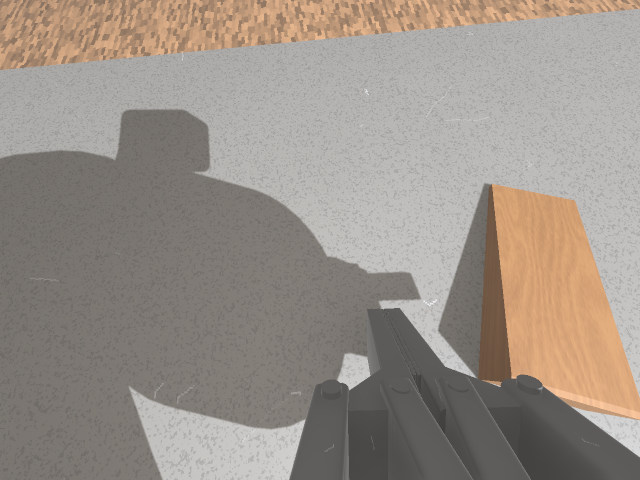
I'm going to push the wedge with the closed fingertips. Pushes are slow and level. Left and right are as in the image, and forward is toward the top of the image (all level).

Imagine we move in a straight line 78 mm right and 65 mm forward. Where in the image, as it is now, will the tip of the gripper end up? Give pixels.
(538, 188)

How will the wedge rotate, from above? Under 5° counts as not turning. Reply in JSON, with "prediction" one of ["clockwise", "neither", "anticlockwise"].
{"prediction": "clockwise"}
